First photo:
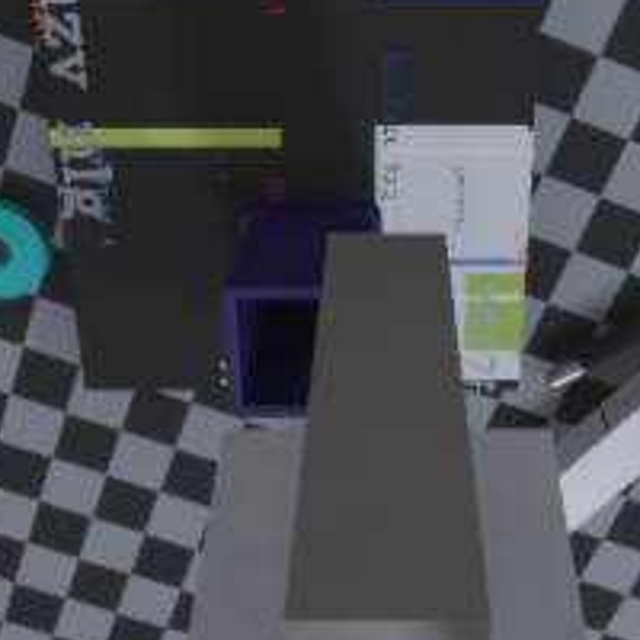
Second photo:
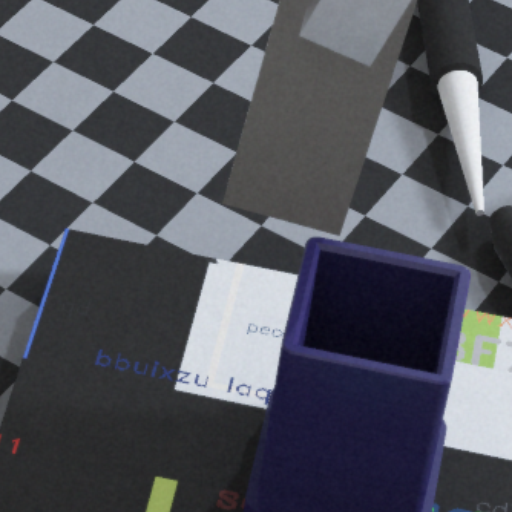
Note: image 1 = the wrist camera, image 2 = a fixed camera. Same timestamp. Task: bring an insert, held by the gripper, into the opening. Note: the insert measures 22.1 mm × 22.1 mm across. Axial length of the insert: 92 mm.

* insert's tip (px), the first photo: (387, 283)
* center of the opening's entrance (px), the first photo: (297, 355)
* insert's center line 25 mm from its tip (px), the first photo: (387, 355)
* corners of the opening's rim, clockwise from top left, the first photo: (234, 300), (356, 300), (358, 407), (241, 407)
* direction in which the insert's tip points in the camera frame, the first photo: [0.00, -0.48, 0.88]
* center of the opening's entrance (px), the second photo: (377, 307)
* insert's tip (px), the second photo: (291, 179)
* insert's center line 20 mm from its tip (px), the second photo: (314, 102)
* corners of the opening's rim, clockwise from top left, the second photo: (320, 246), (455, 273), (437, 370), (298, 342)
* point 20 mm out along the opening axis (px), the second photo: (393, 229)
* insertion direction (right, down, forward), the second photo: [-0.04, 0.71, 0.70]
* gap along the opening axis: 9.3 mm
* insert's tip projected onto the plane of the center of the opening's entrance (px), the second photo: (285, 215)
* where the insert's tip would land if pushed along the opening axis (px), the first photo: (387, 265)
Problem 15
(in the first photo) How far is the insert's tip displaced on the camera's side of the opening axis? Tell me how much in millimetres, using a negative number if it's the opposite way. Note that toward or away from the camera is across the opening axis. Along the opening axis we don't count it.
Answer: +22.3
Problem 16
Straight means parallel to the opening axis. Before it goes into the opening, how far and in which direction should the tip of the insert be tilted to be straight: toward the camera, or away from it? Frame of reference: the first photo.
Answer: 6° away from the camera
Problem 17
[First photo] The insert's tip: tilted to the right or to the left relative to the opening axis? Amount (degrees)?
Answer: 1 degree left
